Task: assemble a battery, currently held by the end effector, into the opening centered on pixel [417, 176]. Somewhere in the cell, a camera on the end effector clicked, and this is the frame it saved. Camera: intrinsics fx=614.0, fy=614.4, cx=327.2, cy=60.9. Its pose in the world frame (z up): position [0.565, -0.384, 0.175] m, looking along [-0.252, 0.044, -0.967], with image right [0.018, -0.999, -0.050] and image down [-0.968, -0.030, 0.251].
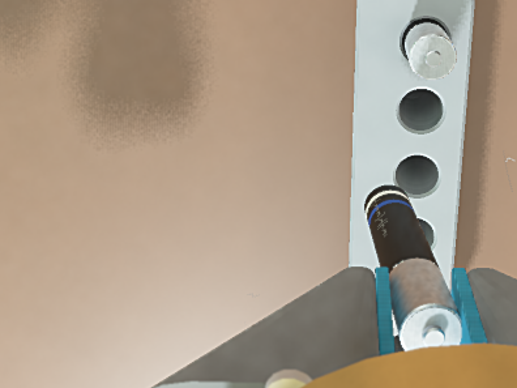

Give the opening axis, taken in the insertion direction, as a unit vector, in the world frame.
[0.00, 0.00, -1.00]

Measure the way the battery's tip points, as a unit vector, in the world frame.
[-0.01, 0.12, -0.99]

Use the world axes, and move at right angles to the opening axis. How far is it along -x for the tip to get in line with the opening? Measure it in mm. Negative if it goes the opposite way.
+2.0

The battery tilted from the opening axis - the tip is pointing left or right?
left

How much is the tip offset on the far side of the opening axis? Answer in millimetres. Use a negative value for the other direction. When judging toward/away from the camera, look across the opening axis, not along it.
-3.6

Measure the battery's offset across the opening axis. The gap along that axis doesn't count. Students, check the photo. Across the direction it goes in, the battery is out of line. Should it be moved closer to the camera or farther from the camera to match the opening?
Farther

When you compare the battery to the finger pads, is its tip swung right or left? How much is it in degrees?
7 deg left

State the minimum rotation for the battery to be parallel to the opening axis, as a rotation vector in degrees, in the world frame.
[-7, -1, 0]
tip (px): (386, 205)
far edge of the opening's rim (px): (420, 195)
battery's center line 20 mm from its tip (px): (403, 252)
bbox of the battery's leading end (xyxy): [365, 184, 408, 225]
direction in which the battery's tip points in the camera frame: [-0.07, -0.24, 0.97]
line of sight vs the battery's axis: 29 deg
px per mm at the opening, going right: 3.9
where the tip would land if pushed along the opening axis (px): (383, 167)
